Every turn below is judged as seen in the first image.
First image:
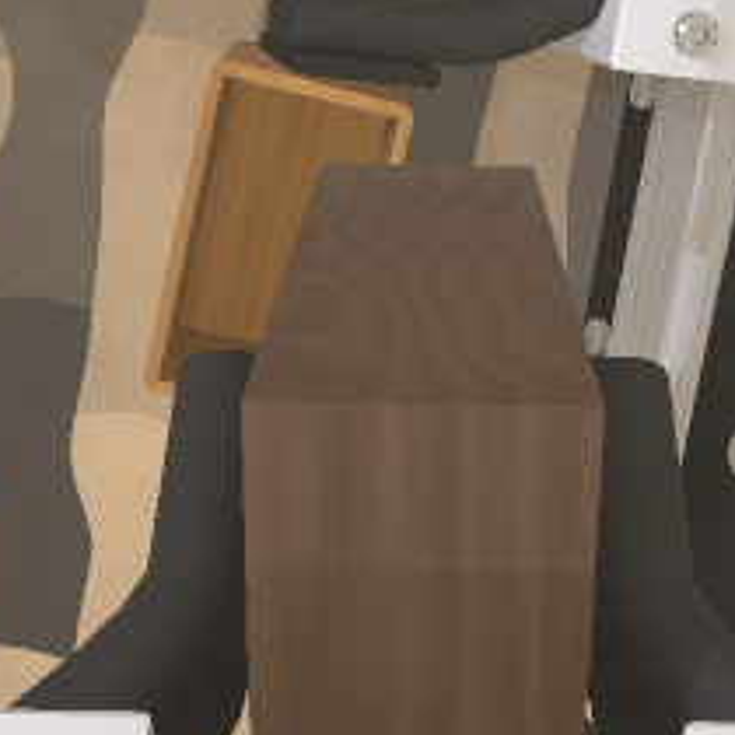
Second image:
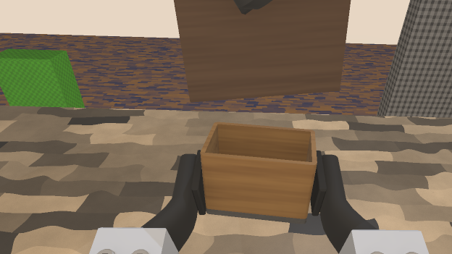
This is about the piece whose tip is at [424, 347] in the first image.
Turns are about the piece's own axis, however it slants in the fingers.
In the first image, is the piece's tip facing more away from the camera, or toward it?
away
